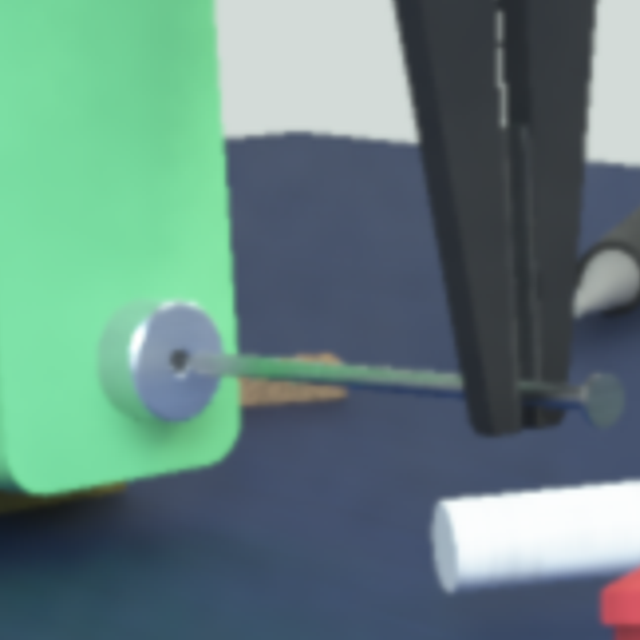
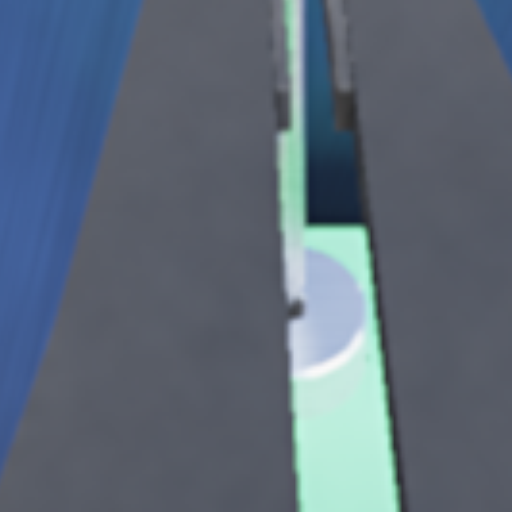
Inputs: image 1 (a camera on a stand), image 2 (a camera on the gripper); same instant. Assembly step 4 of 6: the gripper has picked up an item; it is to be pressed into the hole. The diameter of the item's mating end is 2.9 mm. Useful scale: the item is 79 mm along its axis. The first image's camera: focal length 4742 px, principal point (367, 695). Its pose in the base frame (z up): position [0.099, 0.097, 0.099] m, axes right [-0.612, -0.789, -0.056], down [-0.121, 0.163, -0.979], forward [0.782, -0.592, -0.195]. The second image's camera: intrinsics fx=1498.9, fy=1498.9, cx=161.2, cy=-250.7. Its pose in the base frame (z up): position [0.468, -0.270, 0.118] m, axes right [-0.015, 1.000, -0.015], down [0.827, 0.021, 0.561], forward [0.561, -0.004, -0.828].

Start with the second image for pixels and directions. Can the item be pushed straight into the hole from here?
Yes. It's lined up and straight, so push it straight in.
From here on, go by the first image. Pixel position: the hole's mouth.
(180, 361)
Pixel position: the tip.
(180, 360)
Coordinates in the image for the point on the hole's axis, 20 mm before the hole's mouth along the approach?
(280, 371)
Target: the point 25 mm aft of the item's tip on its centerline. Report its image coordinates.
(306, 372)
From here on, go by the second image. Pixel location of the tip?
(290, 305)
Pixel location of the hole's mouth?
(290, 305)
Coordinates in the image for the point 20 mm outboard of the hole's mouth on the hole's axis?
(289, 175)
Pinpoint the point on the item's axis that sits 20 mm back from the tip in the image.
(289, 174)
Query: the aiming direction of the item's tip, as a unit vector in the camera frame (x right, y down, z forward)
[0.05, 0.83, 0.56]
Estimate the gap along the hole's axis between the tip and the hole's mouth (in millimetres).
0
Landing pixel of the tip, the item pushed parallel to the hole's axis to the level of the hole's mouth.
(290, 306)
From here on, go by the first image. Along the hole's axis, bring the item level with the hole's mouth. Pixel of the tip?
(180, 360)
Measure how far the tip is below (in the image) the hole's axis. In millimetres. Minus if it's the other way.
0
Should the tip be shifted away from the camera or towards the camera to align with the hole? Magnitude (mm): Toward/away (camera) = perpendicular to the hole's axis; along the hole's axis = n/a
0 mm
